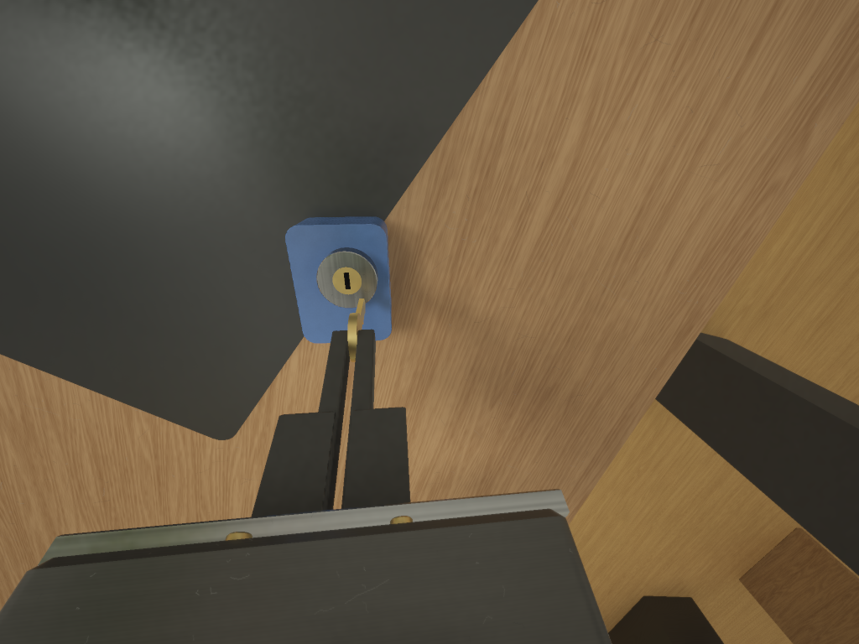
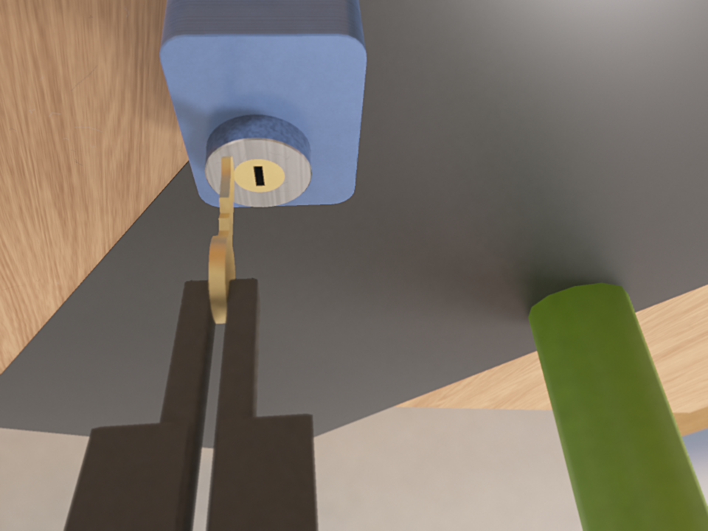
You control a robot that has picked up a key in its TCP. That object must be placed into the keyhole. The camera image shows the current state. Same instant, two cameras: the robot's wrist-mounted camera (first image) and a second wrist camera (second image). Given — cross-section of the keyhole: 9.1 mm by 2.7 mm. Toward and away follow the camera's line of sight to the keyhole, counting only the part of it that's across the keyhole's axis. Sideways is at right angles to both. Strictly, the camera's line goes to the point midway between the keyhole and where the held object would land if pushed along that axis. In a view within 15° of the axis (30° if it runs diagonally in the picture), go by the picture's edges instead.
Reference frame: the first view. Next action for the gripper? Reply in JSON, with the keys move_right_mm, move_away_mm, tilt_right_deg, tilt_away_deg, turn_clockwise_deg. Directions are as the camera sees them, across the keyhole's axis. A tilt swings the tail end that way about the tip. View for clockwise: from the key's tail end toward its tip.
{"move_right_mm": -11.0, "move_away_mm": -8.4, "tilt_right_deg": 0, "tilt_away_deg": 0, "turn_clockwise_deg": -1}

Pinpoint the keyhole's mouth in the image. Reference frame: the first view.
[347, 281]

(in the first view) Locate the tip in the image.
[362, 304]

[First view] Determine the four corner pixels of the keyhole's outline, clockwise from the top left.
[343, 272], [348, 272], [350, 289], [345, 289]

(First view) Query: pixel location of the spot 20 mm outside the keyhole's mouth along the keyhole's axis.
[341, 294]

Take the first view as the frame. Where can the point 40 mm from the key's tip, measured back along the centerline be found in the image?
[355, 340]

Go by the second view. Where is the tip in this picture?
[228, 159]

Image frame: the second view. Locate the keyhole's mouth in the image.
[259, 176]

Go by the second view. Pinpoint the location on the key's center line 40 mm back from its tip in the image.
[222, 289]

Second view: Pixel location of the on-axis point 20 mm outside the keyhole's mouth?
[258, 232]

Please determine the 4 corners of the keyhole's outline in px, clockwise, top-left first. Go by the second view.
[253, 166], [262, 165], [265, 185], [255, 186]

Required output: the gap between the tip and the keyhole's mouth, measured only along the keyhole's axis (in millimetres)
4 mm

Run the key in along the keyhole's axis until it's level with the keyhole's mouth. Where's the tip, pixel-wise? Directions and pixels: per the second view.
[228, 149]

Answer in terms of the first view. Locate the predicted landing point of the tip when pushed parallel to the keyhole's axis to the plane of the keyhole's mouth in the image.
[363, 301]
